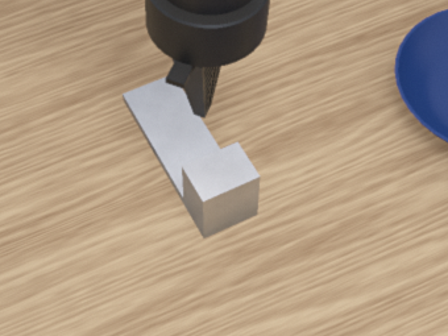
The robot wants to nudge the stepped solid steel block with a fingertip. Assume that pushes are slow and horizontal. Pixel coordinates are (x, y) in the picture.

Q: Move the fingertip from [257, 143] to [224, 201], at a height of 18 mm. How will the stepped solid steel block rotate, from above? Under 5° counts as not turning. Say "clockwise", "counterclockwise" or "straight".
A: clockwise
